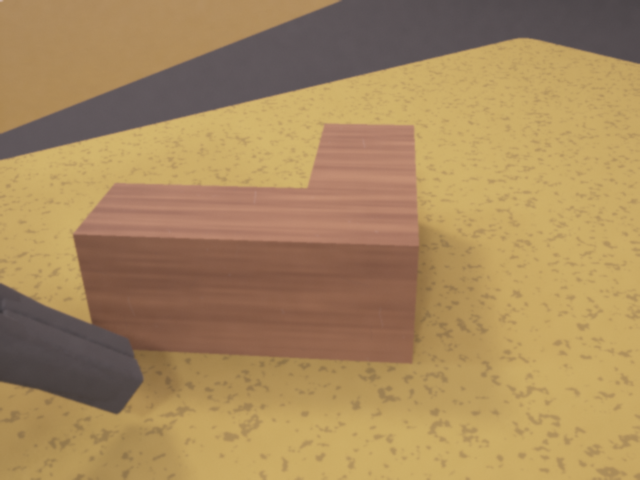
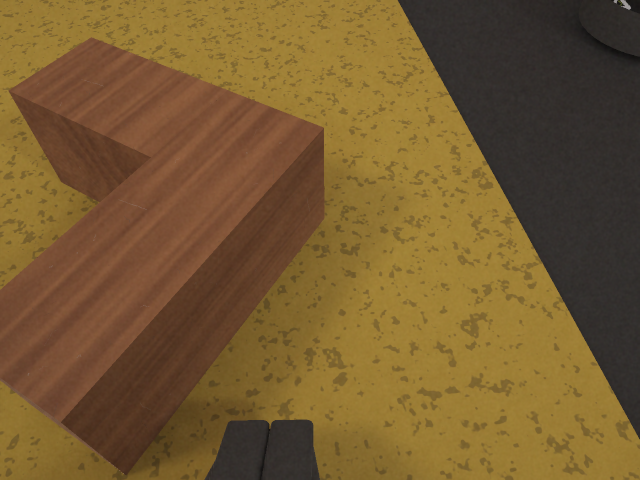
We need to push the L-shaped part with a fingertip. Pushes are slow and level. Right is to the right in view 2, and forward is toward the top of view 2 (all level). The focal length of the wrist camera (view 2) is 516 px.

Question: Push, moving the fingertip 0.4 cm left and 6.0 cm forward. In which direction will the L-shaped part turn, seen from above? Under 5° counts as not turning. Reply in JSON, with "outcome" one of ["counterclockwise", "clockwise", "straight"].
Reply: {"outcome": "counterclockwise"}

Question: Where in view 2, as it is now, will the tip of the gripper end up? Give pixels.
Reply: [267, 203]

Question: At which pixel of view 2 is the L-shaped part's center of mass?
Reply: [163, 211]

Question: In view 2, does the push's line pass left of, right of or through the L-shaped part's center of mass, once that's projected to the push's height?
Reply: Right of it
